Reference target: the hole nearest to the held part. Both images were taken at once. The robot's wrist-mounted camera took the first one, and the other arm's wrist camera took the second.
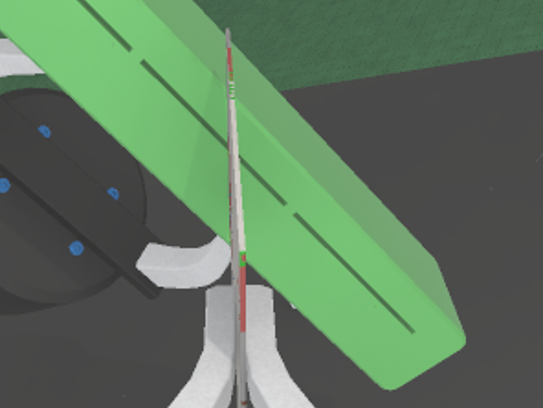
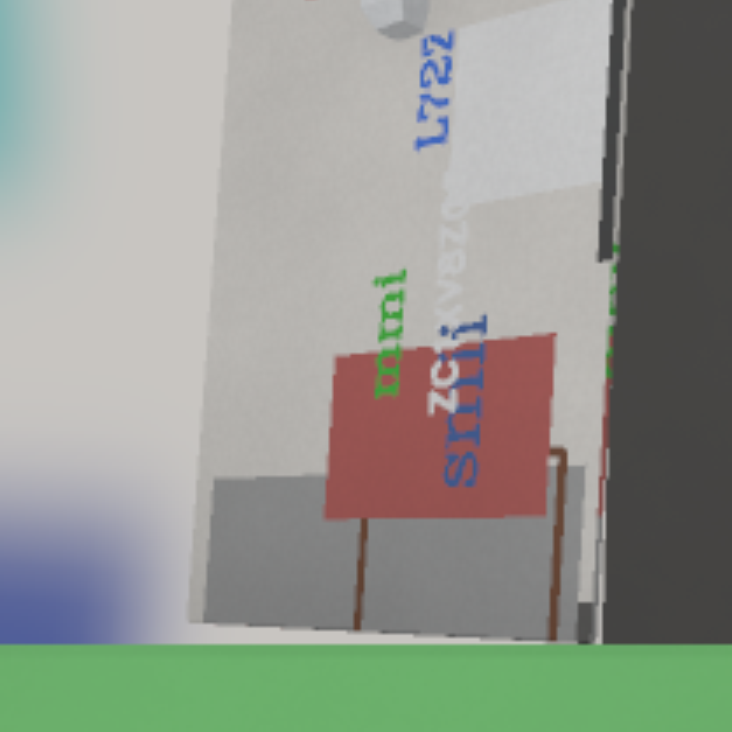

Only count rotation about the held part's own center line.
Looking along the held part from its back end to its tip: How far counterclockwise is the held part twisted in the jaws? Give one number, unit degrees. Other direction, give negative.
0
